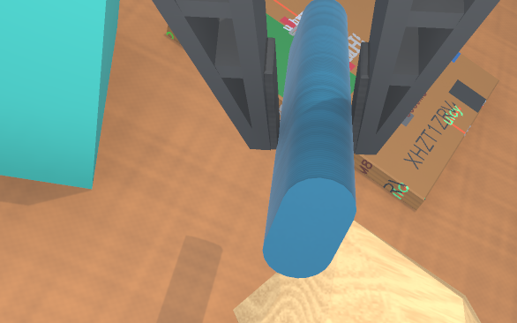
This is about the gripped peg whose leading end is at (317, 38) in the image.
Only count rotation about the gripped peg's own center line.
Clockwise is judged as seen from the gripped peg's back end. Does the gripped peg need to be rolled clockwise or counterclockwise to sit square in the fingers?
Counterclockwise

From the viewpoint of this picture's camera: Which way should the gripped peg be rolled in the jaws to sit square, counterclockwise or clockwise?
Counterclockwise
